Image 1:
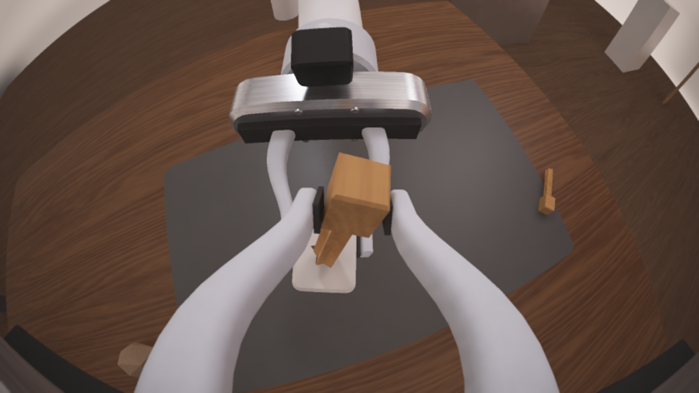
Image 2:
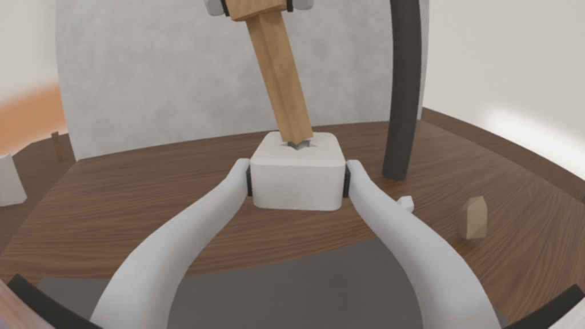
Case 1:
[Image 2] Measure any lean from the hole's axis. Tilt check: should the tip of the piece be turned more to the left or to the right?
left
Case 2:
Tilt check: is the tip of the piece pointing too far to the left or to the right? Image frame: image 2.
right
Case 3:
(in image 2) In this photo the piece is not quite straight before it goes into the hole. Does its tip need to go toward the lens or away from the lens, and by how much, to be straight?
Toward the lens, 11°
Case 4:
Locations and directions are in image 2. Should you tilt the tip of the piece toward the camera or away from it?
toward
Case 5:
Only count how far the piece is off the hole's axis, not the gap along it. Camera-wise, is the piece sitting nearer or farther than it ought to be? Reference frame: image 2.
farther
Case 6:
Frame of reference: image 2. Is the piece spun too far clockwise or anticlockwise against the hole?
clockwise
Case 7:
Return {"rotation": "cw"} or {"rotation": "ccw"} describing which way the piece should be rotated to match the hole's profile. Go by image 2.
{"rotation": "ccw"}
